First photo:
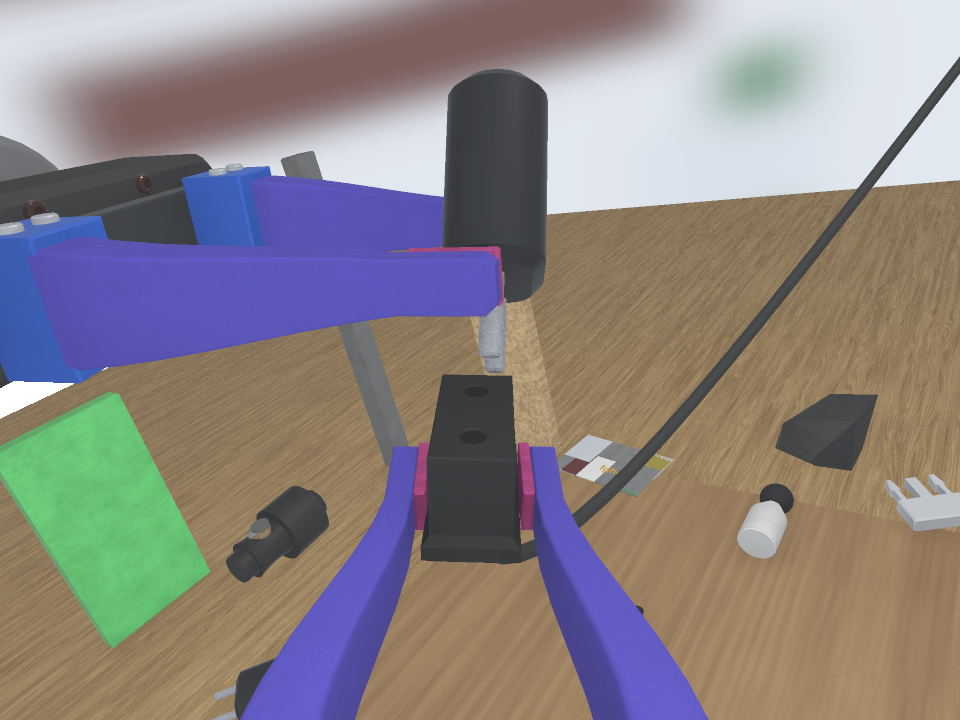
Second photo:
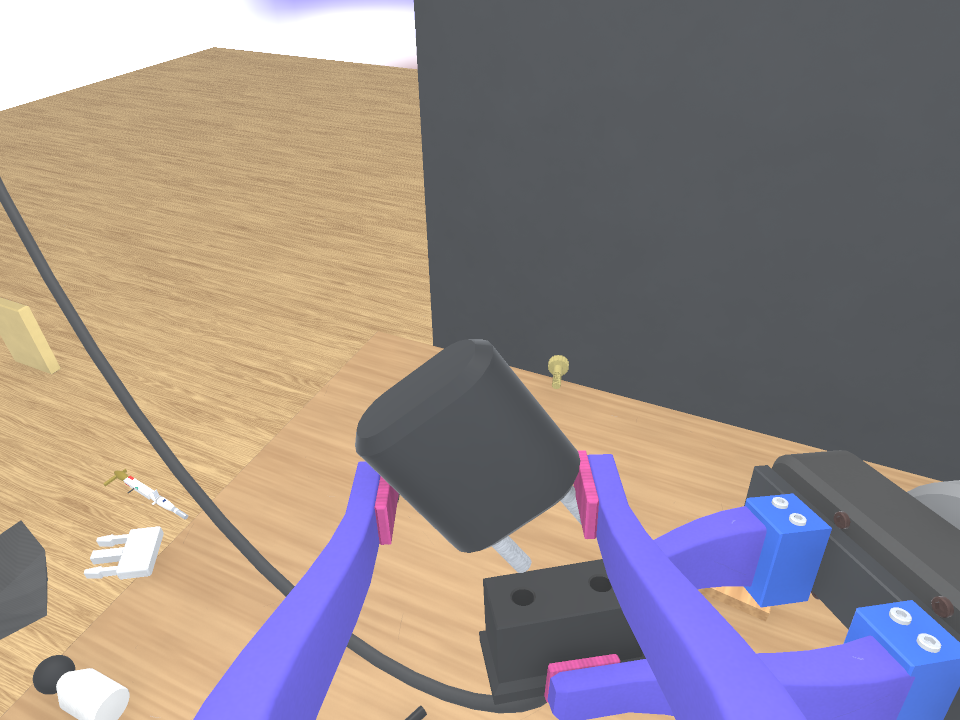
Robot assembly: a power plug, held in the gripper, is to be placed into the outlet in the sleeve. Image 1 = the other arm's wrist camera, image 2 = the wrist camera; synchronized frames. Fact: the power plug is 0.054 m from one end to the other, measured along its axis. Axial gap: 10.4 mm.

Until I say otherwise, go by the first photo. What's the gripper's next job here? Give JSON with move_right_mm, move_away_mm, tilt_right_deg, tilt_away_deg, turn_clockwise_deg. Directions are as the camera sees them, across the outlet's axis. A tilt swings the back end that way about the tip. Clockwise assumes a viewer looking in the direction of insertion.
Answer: {"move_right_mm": -3.5, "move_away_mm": 0.0, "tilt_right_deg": -1, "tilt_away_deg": -33, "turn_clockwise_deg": -3}
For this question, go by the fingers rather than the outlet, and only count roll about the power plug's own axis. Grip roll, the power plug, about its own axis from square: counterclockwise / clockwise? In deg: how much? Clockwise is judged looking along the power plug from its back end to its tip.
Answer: 9.2 deg counterclockwise
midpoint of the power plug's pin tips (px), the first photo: [492, 364]
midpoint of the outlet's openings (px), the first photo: [474, 411]
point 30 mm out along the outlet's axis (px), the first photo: [475, 268]
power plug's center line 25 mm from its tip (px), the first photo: [495, 243]
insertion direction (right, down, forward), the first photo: [0.00, 0.91, 0.41]
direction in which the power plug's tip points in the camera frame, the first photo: [-0.03, 0.99, -0.16]
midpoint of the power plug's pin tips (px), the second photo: [557, 544]
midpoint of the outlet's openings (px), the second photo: [562, 589]
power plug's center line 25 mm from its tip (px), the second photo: [496, 478]
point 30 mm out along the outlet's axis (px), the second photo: [563, 483]
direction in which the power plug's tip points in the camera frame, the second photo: [0.58, 0.70, 0.42]
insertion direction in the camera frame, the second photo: [0.05, 0.91, 0.42]
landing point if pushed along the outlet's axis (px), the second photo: [557, 578]
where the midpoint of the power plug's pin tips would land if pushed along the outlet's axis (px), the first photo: [491, 411]
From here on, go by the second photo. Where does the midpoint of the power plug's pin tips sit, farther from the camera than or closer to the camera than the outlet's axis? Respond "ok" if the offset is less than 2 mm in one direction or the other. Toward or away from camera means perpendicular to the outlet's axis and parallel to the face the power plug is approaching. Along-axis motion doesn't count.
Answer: farther
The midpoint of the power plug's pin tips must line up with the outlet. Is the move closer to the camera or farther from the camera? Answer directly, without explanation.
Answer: closer
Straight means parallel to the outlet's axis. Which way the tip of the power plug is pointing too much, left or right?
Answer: It points too much to the right.
